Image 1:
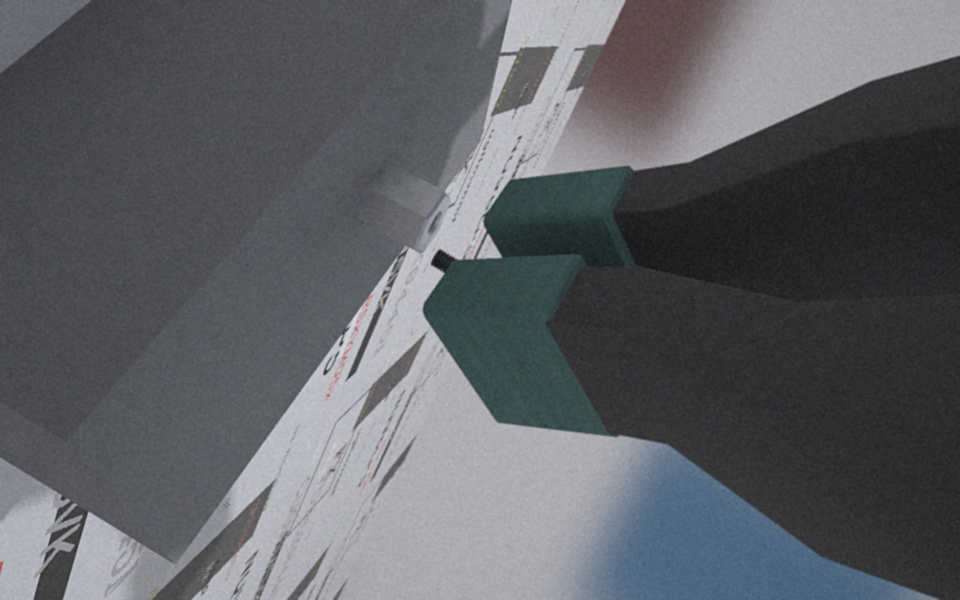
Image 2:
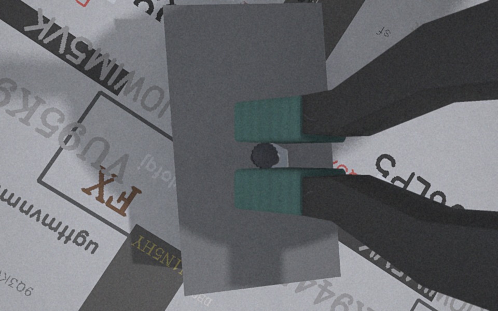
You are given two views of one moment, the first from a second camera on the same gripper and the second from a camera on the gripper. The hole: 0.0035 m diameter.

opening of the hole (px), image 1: (434, 224)
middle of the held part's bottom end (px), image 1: (435, 256)
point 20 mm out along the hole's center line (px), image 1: (560, 291)
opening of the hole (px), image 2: (274, 159)
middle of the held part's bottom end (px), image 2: (254, 158)
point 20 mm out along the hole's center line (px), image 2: (290, 160)
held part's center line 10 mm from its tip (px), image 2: (260, 156)
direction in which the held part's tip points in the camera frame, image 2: [-0.16, 0.05, 0.99]
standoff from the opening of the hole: 1 mm
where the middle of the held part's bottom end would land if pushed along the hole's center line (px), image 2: (254, 158)
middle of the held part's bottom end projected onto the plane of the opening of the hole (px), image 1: (427, 252)
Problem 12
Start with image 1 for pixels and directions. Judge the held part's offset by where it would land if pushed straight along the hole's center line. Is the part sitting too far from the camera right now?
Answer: Yes
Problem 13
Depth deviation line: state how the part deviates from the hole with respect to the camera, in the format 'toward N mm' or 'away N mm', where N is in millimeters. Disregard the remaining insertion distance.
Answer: away 5 mm
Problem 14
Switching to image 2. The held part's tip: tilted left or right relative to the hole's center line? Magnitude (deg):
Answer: 0 degrees
